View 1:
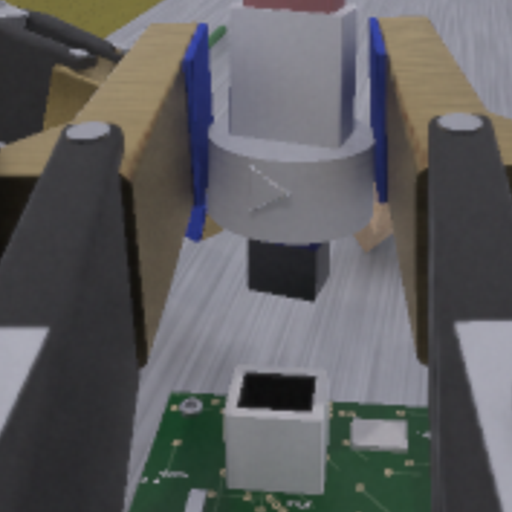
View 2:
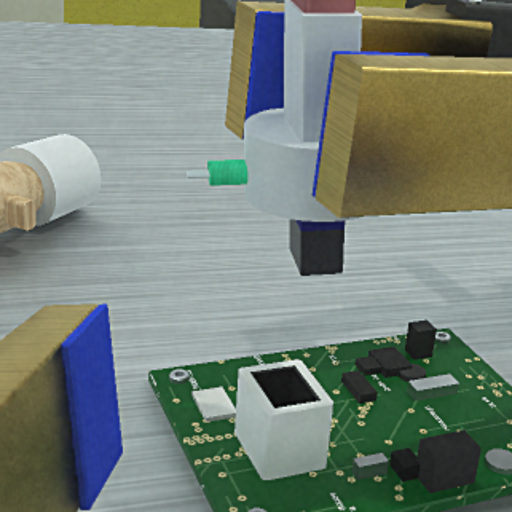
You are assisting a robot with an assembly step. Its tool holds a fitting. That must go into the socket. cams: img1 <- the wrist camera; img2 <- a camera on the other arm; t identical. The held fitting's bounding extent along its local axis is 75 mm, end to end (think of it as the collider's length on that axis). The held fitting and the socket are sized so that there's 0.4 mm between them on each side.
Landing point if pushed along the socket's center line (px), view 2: [304, 374]
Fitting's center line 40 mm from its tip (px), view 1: [293, 48]
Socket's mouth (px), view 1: [277, 391]
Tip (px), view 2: [315, 262]
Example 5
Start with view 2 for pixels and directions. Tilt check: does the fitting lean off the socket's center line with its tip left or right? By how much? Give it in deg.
Right, 4 deg
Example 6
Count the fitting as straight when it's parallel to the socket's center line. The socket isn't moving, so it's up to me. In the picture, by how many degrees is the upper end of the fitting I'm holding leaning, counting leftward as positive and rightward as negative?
4°
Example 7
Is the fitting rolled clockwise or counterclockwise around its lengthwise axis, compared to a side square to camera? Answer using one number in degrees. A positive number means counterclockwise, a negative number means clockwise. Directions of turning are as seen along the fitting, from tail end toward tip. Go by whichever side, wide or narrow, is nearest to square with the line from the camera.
+12
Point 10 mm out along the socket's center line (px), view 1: [276, 341]
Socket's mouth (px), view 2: [285, 386]
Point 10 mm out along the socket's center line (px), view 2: [289, 340]
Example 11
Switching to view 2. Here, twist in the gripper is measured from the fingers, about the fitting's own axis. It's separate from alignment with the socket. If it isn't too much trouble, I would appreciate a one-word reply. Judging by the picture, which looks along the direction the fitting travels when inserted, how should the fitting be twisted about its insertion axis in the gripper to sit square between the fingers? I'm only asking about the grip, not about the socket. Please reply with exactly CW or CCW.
CCW
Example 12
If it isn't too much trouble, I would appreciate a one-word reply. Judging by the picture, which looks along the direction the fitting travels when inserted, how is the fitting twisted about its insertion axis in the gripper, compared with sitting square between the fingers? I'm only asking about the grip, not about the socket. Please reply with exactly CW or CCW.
CW
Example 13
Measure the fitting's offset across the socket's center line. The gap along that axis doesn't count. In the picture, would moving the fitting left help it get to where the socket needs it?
Yes
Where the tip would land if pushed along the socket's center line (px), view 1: [290, 413]
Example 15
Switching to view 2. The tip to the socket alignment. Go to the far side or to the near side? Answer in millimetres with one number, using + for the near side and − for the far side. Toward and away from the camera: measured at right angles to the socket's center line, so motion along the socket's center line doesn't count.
+4.9
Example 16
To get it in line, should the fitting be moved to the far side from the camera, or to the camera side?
To the camera side, 4.9 mm.
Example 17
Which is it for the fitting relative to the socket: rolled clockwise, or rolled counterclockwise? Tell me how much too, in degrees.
Clockwise, 12 deg
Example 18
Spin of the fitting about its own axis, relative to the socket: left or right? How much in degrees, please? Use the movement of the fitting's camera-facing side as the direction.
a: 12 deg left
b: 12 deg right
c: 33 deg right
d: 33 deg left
a
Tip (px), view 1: [288, 285]
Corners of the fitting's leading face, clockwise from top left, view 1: [264, 268], [326, 280], [314, 302], [249, 289]
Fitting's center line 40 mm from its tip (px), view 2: [320, 47]
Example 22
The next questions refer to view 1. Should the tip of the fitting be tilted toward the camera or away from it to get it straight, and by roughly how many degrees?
Away from the camera, 3°
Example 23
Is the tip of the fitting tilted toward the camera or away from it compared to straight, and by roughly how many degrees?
Toward the camera, 3°
